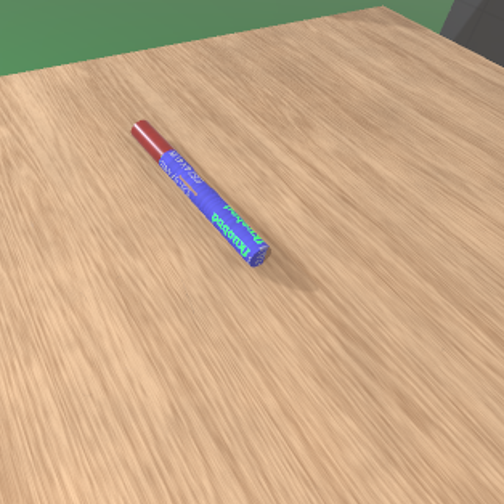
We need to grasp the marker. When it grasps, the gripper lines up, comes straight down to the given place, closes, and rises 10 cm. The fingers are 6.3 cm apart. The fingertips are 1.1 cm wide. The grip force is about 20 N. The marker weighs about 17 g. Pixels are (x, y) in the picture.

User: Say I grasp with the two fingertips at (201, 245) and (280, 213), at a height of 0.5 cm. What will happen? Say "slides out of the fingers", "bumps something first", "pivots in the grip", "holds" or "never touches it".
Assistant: holds
